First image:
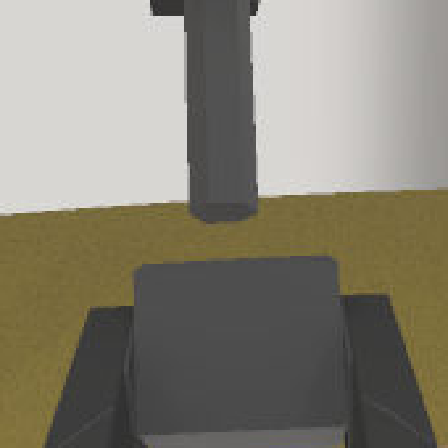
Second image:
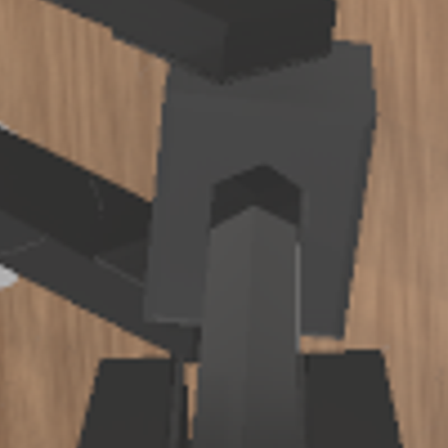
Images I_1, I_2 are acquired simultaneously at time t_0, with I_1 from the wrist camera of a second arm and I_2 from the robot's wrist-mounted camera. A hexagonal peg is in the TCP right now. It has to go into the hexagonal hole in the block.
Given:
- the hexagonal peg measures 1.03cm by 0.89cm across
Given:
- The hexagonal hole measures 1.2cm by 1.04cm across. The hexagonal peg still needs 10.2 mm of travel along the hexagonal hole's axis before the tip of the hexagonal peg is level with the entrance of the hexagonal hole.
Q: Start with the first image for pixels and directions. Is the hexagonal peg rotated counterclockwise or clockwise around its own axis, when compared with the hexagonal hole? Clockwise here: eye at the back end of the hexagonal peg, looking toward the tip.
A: Counterclockwise

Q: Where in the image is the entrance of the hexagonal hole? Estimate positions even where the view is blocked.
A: (229, 279)

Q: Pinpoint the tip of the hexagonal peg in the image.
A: (224, 213)

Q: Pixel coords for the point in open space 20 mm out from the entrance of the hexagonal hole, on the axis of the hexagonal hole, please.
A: (225, 152)

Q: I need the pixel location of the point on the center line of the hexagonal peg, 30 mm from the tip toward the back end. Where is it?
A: (218, 34)

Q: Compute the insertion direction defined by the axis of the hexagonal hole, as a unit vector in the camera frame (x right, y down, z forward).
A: [0.05, 0.99, -0.15]

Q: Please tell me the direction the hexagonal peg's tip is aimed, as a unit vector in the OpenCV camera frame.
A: [0.05, 0.99, -0.15]

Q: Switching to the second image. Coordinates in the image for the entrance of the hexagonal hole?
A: (258, 214)

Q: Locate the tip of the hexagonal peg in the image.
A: (255, 250)

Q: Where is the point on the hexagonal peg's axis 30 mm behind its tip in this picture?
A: (249, 397)

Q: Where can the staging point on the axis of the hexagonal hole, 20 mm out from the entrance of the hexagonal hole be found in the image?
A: (255, 298)

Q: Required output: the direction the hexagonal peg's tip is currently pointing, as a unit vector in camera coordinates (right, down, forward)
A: [-0.02, -0.57, 0.82]

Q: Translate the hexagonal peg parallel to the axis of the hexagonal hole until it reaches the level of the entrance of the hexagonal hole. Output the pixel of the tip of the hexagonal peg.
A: (257, 209)

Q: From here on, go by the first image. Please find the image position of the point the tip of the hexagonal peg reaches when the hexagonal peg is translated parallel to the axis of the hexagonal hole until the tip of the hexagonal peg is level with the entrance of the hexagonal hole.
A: (226, 279)
